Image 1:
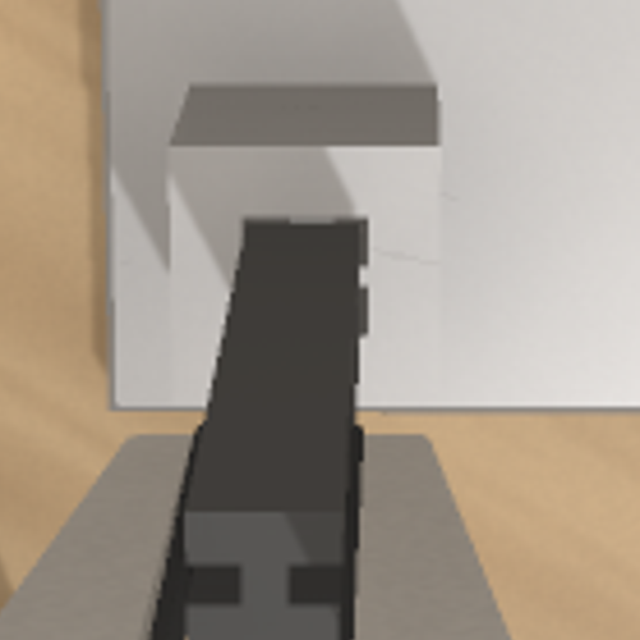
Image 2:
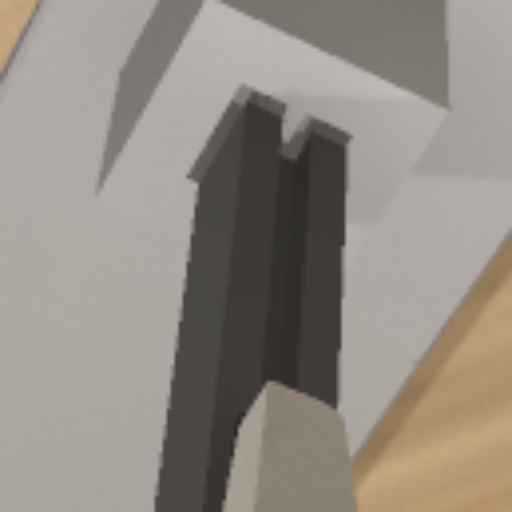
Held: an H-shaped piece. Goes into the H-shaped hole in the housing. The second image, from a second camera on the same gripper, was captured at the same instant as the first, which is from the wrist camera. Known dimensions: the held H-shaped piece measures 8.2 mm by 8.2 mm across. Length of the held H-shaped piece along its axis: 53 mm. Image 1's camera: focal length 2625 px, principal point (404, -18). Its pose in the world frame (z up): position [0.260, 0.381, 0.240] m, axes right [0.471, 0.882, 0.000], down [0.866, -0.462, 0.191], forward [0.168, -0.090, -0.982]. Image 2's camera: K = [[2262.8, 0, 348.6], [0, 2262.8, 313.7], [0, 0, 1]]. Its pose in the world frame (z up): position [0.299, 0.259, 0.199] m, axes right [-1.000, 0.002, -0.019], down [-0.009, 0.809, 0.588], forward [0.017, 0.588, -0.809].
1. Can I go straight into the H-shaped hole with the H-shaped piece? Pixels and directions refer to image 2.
Yes. It's lined up and straight, so slide it straight in.
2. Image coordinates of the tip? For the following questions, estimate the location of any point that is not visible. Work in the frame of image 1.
(303, 278)
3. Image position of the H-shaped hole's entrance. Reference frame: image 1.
(305, 276)
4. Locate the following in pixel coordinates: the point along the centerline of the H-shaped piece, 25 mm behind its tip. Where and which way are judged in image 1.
(288, 398)
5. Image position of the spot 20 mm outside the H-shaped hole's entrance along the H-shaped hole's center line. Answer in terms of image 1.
(293, 369)
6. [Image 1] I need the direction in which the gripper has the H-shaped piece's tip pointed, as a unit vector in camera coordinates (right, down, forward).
[0.00, -0.19, 0.98]
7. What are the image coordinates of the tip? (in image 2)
(272, 166)
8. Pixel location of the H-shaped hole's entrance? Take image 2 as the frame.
(269, 156)
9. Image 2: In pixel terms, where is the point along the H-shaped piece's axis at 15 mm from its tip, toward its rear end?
(262, 285)
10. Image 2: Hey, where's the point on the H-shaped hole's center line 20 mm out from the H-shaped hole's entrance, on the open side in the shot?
(254, 316)
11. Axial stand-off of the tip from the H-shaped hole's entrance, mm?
1.3 mm
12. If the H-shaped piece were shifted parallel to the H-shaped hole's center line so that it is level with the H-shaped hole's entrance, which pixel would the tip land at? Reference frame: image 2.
(273, 157)
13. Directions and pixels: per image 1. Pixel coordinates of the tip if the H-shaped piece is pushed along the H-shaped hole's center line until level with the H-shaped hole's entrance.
(304, 272)
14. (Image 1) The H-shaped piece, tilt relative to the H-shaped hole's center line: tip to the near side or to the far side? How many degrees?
0°
